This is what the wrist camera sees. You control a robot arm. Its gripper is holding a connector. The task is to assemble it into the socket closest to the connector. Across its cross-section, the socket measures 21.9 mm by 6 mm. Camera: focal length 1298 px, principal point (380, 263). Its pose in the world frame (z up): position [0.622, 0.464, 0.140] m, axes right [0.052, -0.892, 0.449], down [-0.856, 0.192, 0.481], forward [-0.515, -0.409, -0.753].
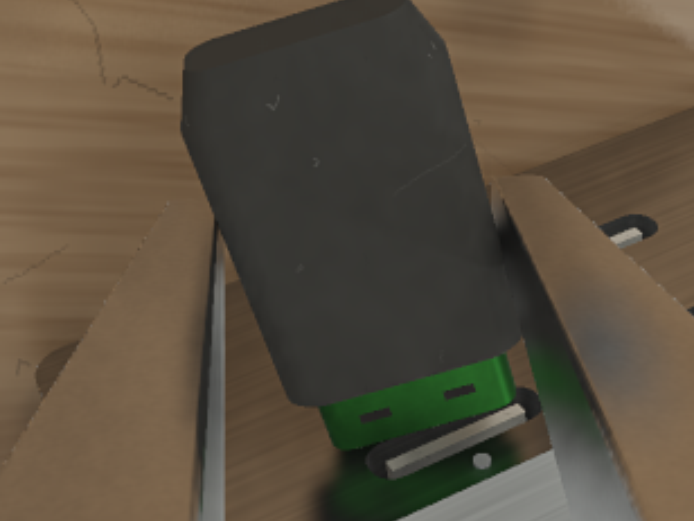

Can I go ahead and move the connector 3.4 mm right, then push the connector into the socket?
Not yet. Tilt the connector's rear end 9 deg right and 5 deg closer to the camera, pivoting on its leading end. Twist it 21 deg counterclockwise, as seen from its rear end. Then make that move, and guide it straight in.
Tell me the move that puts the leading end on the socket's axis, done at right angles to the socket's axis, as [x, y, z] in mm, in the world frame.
[0.5, -2.9, 1.6]
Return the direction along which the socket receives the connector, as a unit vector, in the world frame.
[-0.98, -0.18, 0.00]
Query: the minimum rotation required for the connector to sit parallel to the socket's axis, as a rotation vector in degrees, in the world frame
[1, -8, -7]
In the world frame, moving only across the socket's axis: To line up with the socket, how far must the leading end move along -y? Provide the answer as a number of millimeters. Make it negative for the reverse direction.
2.9
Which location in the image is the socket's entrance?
(455, 431)
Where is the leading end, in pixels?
(423, 415)
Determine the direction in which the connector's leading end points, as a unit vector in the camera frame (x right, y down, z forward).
[0.27, 0.82, 0.50]
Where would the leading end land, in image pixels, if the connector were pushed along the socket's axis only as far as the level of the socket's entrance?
(425, 433)
